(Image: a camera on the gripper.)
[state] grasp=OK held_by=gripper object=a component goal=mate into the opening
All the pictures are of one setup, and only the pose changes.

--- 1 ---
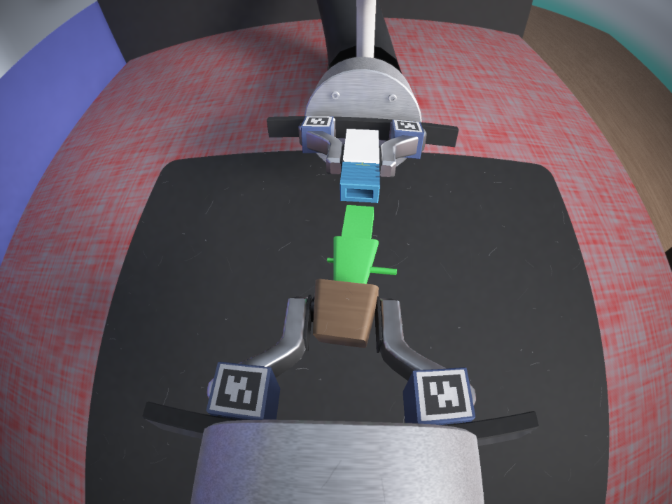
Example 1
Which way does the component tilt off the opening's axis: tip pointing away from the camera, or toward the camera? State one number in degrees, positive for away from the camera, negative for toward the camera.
-11

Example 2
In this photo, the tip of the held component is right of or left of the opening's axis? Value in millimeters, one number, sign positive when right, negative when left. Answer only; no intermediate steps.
+0.8

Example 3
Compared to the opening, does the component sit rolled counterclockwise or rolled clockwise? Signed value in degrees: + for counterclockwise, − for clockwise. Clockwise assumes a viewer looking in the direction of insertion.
+4

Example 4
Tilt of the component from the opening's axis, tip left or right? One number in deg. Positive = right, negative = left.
+4

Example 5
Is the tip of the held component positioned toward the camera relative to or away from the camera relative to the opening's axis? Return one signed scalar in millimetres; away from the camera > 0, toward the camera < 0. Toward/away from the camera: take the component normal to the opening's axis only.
+1.8
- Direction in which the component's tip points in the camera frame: [0.16, -0.89, 0.44]

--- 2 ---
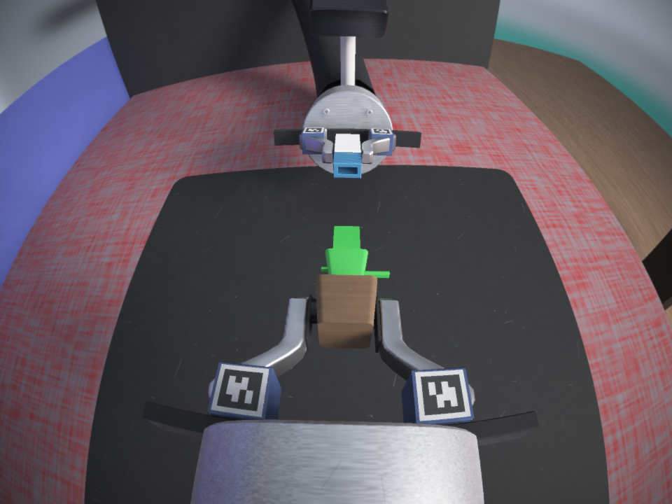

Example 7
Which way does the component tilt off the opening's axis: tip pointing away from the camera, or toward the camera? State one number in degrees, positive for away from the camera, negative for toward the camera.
0

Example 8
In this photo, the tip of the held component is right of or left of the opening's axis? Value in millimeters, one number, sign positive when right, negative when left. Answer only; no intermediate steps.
0.0

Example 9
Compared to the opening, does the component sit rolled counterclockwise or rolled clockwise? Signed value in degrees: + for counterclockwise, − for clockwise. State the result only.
0

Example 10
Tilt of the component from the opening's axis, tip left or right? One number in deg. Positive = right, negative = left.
0

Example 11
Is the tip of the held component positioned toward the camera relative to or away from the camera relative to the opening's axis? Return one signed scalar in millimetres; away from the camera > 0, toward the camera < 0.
0.0
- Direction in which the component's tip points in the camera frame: [0.03, -0.69, 0.72]

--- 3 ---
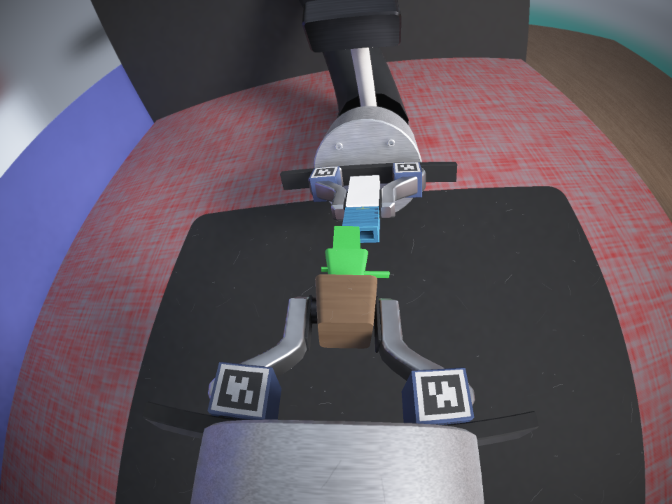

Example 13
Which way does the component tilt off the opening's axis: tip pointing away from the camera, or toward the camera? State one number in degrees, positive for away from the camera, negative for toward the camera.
+1

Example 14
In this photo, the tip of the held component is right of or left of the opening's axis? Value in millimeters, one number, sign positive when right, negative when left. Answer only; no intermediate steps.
-6.9

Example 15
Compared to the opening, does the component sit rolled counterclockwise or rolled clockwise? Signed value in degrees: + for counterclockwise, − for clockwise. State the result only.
-8

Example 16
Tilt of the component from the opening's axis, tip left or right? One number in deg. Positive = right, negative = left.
-5

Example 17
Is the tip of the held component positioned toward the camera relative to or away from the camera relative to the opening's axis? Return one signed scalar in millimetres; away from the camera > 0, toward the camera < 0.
-5.4
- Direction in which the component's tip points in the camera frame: [0.03, -0.69, 0.72]

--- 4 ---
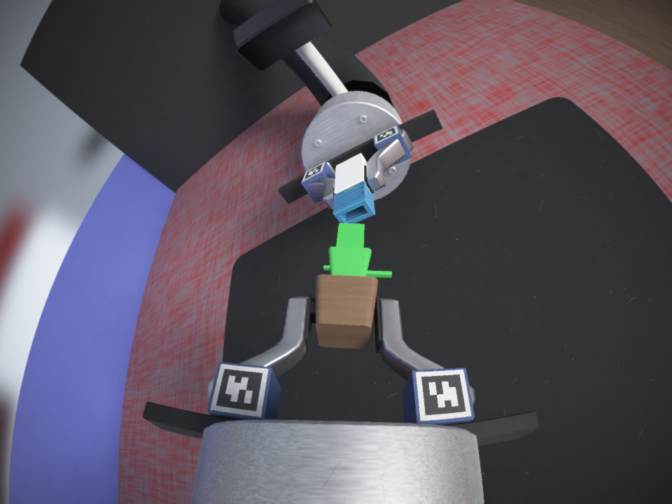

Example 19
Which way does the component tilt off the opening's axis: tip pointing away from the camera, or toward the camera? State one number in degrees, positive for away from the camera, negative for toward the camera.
-2

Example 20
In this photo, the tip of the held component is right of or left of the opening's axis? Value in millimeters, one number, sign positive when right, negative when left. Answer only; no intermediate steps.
-1.3

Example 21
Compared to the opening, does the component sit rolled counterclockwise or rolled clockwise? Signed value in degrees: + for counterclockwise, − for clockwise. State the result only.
-30

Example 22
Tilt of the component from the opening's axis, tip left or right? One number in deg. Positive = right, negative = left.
+3

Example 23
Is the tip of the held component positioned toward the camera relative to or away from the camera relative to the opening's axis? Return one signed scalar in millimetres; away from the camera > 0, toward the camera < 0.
+2.2
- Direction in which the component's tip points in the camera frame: [0.08, -0.72, 0.69]

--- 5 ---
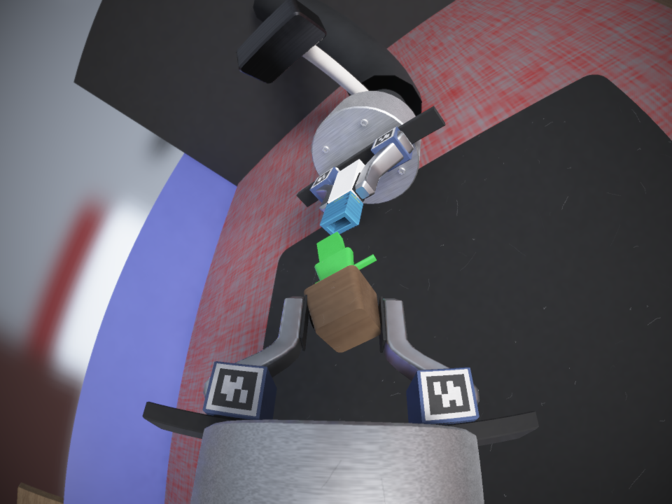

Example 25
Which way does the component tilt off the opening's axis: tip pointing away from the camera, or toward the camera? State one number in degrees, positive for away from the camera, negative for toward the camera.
+17

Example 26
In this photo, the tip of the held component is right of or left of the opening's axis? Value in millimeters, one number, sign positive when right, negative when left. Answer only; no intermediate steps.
-2.3

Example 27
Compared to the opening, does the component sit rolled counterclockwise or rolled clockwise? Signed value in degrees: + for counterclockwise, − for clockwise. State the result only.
-11

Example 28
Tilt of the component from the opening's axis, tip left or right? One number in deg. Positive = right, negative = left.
-16

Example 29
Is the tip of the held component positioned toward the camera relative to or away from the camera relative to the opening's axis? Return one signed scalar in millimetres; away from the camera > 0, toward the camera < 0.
+1.4
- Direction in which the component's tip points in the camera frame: [-0.13, -0.57, 0.81]

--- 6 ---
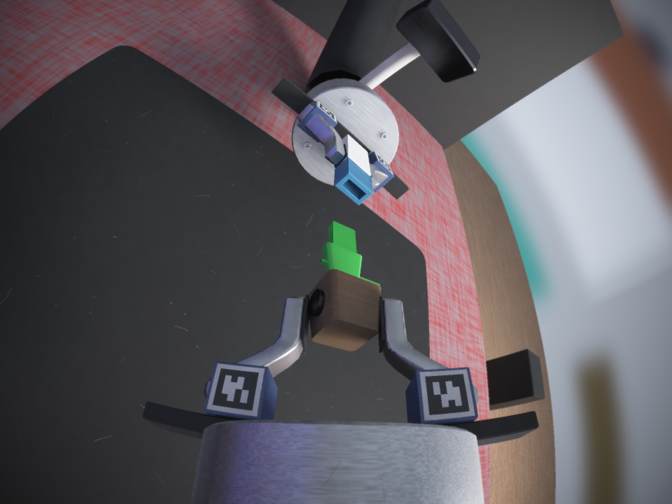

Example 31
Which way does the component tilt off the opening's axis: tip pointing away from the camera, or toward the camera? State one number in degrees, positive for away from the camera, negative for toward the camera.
-1

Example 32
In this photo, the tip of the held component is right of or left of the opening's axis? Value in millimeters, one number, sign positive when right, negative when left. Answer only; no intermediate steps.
-6.0

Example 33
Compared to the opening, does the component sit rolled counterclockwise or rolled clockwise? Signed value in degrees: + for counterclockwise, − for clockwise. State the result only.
+14

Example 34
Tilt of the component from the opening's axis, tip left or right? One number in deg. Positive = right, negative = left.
-1

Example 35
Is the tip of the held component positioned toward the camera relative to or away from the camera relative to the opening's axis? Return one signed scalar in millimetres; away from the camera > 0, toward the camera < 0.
+10.0
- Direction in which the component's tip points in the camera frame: [0.00, -0.70, 0.71]
